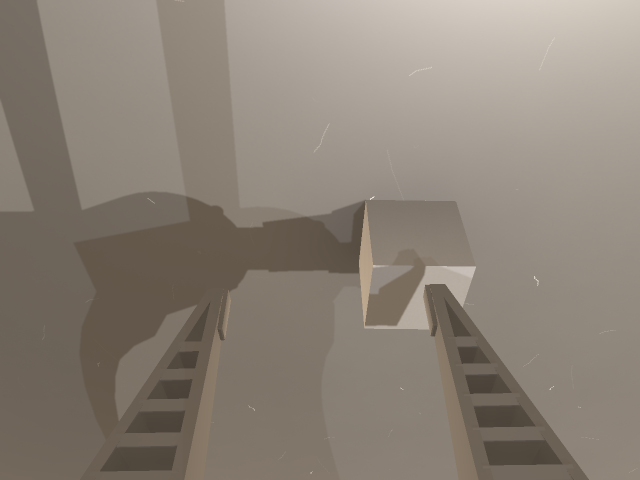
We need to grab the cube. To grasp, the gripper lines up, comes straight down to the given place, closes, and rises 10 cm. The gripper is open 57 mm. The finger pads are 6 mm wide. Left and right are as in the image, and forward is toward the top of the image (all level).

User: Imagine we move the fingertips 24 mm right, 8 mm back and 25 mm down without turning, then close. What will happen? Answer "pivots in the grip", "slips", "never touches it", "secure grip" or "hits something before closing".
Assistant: secure grip
